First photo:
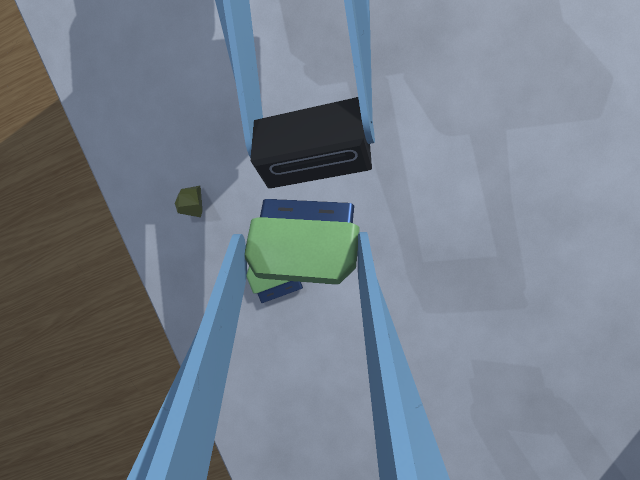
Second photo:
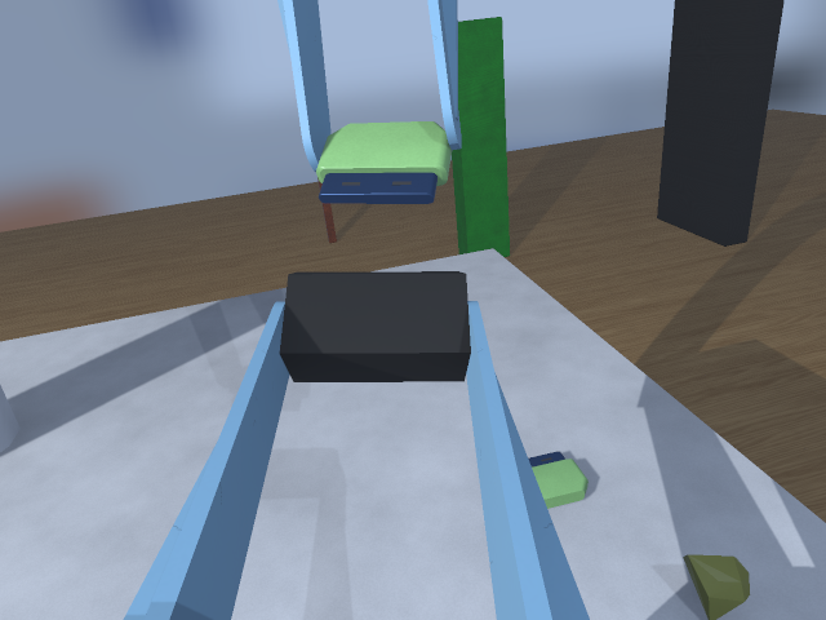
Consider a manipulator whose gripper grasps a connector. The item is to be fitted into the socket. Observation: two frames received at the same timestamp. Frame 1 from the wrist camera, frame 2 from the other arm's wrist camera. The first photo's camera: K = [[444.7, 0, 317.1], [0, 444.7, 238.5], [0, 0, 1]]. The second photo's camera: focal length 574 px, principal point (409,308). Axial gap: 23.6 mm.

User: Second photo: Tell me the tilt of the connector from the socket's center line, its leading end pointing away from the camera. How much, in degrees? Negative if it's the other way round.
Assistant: -3.5

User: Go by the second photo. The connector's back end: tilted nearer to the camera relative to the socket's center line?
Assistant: No

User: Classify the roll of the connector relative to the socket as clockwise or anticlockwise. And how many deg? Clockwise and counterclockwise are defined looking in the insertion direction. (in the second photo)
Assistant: Clockwise, 9.4°

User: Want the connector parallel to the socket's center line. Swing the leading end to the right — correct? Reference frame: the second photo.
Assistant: Yes

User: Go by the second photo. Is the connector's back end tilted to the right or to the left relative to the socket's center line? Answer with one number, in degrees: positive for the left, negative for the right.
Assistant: -9.1

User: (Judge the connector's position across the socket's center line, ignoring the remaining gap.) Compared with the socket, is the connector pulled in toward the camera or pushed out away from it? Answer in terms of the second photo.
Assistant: Pulled in

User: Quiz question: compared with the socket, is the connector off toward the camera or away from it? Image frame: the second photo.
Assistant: Toward it

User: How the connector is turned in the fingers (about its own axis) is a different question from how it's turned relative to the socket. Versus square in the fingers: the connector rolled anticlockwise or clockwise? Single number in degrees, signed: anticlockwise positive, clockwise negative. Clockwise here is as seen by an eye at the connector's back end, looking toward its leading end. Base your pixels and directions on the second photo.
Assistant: 5.9

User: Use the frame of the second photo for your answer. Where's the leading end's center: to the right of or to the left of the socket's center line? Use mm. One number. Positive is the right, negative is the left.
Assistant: 0
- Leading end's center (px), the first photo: (308,203)
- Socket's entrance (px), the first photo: (312,162)
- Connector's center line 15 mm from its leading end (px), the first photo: (302,240)
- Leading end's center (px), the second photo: (375,199)
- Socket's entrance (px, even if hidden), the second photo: (373,280)
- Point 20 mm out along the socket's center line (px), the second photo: (375,221)
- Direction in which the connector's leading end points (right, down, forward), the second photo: [-0.15, 0.83, -0.53]
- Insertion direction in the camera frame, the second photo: [0.01, 0.88, -0.47]
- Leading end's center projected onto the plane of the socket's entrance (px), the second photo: (372,269)
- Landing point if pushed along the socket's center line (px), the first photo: (308,153)

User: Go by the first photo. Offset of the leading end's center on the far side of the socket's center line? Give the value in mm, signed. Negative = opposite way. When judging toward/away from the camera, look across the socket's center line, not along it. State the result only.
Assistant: -5

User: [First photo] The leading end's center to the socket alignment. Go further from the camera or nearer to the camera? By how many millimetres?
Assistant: Further, 5 mm

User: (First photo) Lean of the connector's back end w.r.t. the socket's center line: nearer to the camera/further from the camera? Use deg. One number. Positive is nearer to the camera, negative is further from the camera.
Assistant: -6.6

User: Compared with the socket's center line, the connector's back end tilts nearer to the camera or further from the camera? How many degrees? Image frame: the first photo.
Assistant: Further, 6.6°
